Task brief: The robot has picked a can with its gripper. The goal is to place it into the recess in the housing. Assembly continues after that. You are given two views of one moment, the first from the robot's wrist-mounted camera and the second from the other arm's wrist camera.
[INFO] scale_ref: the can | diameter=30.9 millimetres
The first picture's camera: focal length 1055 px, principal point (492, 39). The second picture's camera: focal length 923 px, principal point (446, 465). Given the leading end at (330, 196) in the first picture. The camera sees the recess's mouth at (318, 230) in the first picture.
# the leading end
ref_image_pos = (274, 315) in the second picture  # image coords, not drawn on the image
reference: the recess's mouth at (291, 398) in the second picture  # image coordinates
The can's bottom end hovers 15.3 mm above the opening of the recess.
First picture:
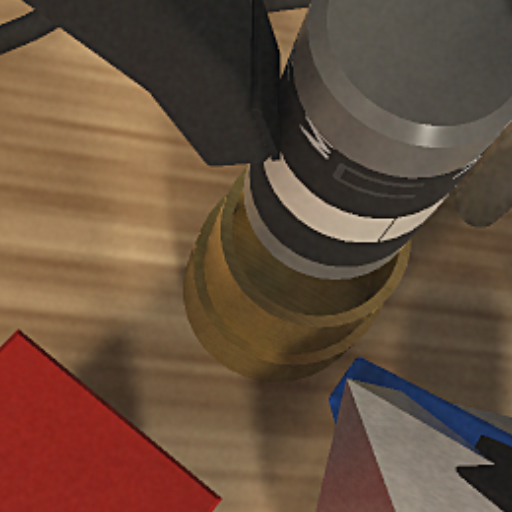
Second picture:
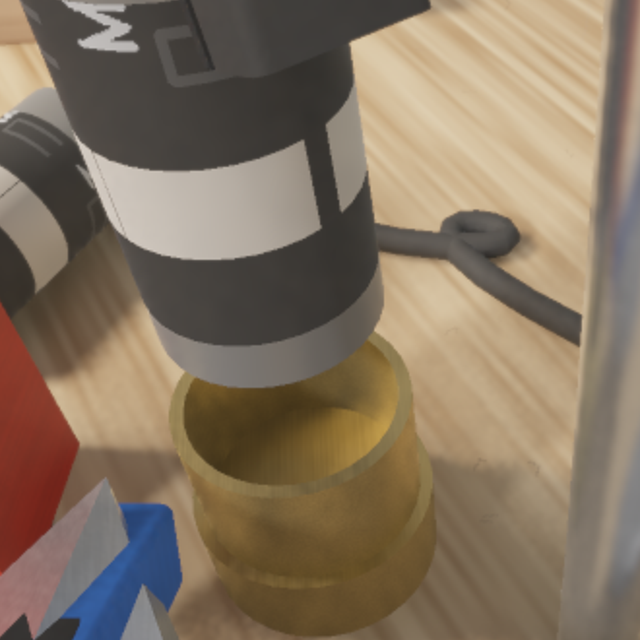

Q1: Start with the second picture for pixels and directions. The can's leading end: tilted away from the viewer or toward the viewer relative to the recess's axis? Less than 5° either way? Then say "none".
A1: none
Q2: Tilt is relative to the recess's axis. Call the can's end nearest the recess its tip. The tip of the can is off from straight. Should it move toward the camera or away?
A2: away
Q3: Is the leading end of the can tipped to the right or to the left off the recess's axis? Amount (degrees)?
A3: right, 0.7°
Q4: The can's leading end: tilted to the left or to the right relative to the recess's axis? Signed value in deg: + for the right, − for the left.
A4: 0.7
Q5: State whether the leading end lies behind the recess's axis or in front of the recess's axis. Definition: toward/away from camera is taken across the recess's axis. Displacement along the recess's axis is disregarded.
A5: behind
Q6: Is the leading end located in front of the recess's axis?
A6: no
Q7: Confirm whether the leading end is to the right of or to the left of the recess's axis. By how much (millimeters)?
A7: right, 0.6 mm
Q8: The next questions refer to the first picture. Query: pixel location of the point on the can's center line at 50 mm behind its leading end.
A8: (405, 71)
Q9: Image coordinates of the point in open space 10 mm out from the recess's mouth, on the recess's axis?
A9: (331, 212)
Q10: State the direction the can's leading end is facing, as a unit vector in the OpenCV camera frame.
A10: [-0.33, 0.47, 0.82]
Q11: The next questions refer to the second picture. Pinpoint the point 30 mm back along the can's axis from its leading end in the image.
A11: (220, 116)
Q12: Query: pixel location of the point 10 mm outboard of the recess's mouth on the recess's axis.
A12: (279, 351)
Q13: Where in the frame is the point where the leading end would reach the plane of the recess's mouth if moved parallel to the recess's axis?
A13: (292, 389)
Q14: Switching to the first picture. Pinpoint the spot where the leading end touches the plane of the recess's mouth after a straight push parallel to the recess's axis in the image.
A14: (311, 224)
